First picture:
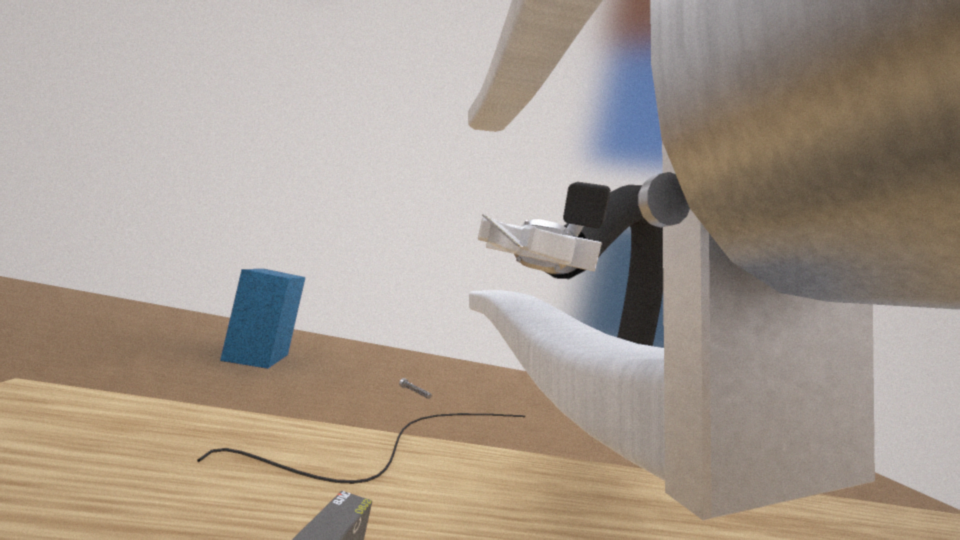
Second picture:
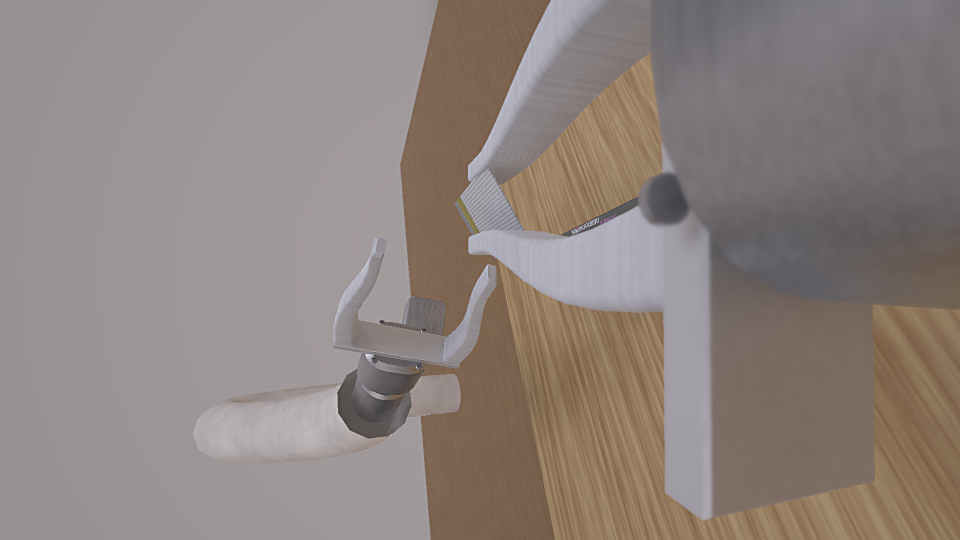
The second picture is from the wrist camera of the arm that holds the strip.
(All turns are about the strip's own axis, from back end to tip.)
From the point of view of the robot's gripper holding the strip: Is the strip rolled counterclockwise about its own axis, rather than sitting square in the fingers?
yes
